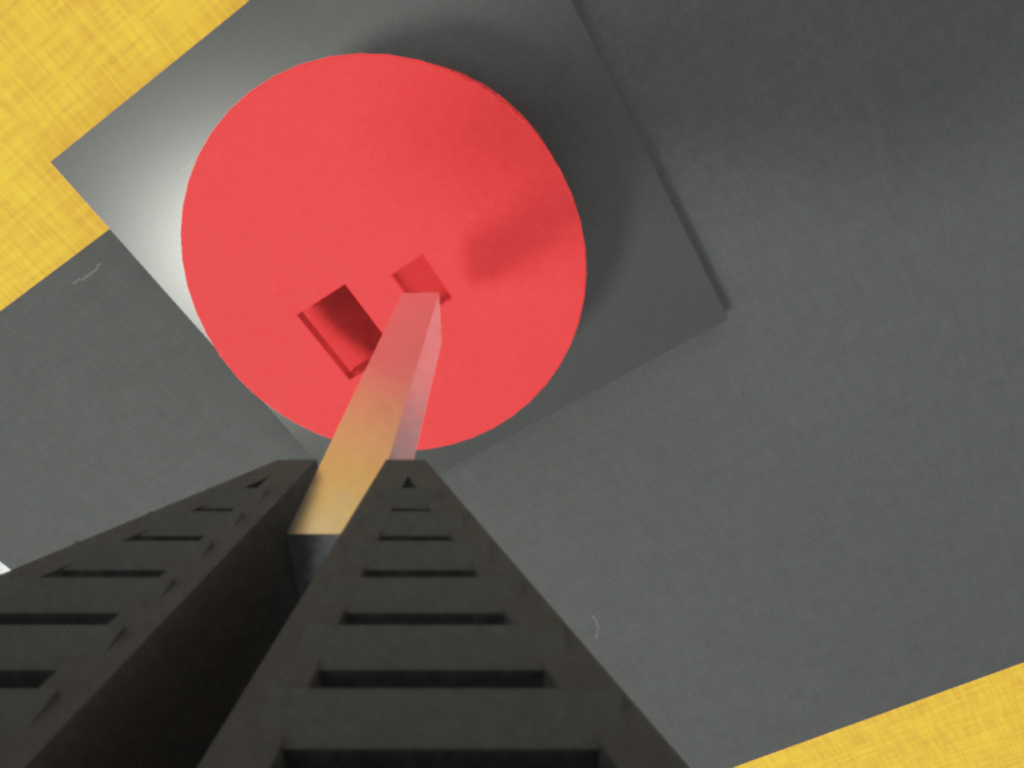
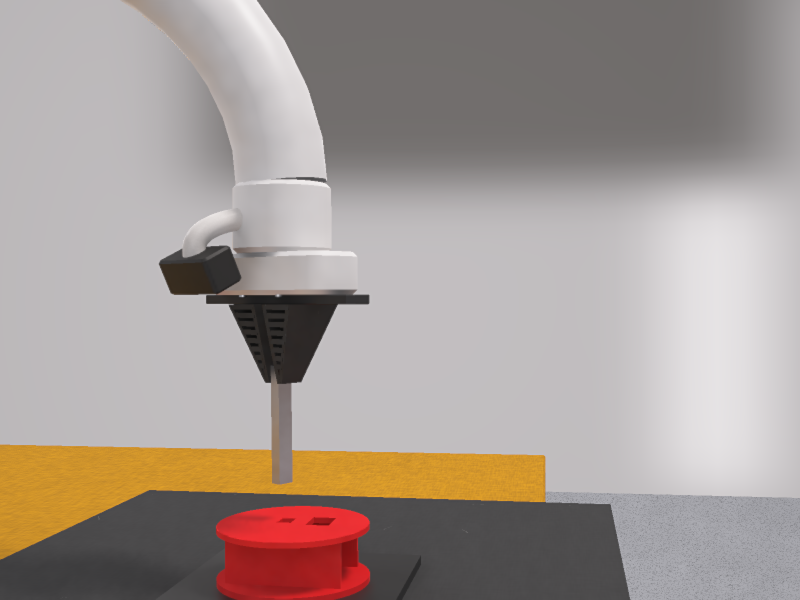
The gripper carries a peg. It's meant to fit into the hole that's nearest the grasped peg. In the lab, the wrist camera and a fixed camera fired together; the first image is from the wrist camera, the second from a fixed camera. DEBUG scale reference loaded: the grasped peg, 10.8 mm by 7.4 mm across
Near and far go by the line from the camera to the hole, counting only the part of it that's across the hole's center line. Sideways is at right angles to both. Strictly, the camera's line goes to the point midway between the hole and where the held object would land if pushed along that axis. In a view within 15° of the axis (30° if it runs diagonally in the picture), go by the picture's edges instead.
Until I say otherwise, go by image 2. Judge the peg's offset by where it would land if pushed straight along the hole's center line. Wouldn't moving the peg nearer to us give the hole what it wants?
Yes
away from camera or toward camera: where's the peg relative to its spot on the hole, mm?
away from camera, 1.9 mm
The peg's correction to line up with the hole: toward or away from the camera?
Toward
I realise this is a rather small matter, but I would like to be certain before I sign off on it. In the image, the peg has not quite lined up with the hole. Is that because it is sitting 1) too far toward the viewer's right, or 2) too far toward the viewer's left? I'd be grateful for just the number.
2
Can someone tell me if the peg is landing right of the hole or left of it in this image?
It's landing left of it.
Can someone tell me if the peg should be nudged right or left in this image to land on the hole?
It should be nudged right.
